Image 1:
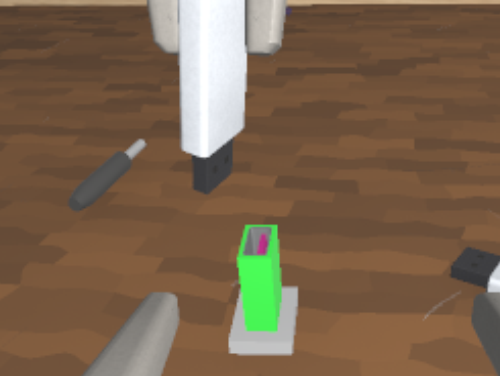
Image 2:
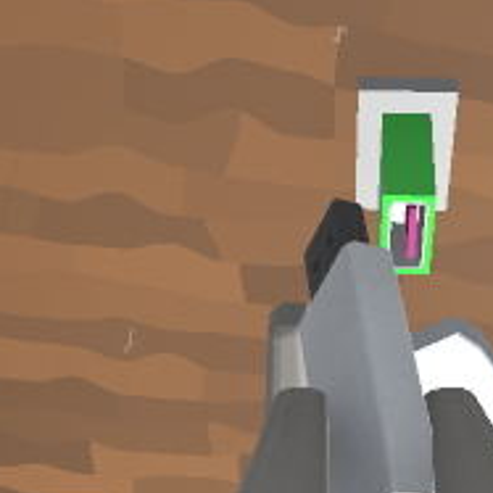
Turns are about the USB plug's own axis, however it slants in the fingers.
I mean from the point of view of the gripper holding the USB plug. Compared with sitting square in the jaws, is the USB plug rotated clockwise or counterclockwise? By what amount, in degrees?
23° clockwise
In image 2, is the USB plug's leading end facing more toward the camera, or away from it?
Away
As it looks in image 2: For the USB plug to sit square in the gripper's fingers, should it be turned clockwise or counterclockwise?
Counterclockwise
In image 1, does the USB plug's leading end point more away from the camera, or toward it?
Away
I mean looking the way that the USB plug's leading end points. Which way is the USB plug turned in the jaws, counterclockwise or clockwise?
Clockwise
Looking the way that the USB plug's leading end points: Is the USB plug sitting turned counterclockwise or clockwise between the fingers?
Clockwise
